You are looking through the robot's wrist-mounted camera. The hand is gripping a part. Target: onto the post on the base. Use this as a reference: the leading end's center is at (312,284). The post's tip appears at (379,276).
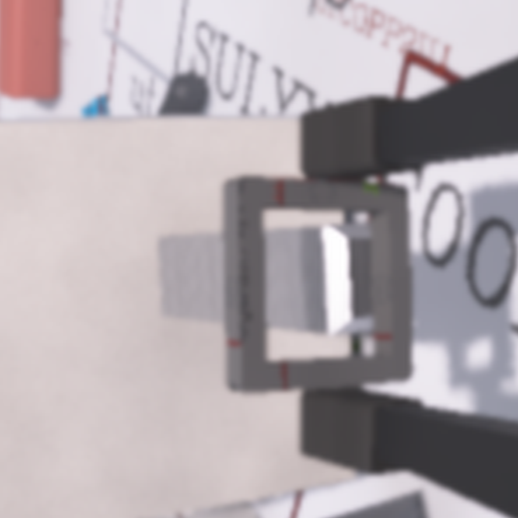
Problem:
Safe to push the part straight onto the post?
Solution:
No. Tilt the part's tail end 2.5° toward the bottom of the picture, pivoting on its leading end. Twist it 4.1° anticlockwise, as seen from its tail end. Move the part 12 mm further from the camera. Then slide it straight on.
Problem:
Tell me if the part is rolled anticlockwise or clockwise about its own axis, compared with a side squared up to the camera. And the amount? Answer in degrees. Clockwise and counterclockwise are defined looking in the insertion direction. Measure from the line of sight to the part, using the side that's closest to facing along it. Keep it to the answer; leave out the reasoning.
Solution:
Clockwise, 1.9°
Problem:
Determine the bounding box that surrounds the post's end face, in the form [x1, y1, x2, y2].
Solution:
[344, 234, 412, 319]
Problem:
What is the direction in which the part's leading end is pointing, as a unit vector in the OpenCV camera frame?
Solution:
[-0.40, 0.04, 0.92]
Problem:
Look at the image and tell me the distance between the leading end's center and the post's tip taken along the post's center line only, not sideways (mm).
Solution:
2 mm
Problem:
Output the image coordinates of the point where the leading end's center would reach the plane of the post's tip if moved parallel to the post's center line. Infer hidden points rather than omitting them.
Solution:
(303,284)
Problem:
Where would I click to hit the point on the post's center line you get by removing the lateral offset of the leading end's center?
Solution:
(388,276)
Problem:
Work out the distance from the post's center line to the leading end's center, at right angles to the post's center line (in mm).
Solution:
12 mm
